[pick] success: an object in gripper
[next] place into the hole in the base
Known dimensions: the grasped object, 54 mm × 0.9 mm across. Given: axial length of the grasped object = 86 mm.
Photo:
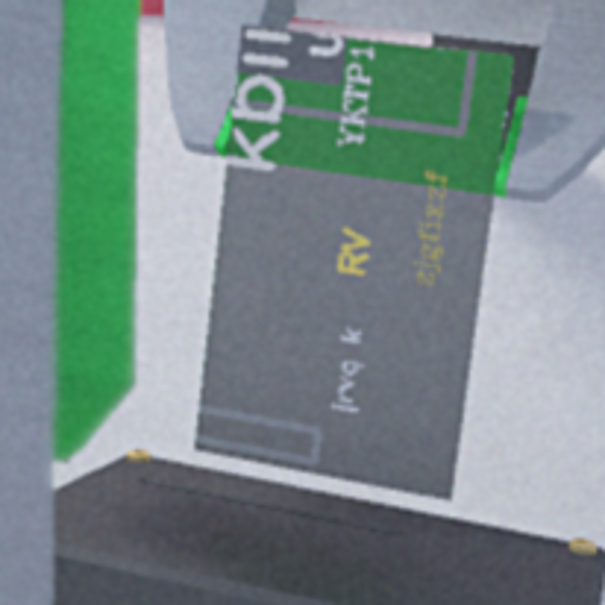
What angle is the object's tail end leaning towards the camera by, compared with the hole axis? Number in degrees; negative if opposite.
0.0
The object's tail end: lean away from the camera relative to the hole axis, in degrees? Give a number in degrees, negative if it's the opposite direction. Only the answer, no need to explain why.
0.0
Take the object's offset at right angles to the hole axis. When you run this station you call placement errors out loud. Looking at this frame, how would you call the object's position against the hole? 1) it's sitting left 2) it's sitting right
2
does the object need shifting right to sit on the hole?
no
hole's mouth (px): (267, 505)
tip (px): (319, 475)
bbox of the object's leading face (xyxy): [199, 450, 445, 500]
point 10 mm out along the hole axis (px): (273, 458)
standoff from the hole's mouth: 0.90 cm
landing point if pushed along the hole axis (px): (314, 519)
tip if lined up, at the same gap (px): (272, 462)
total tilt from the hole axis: 0.0 degrees
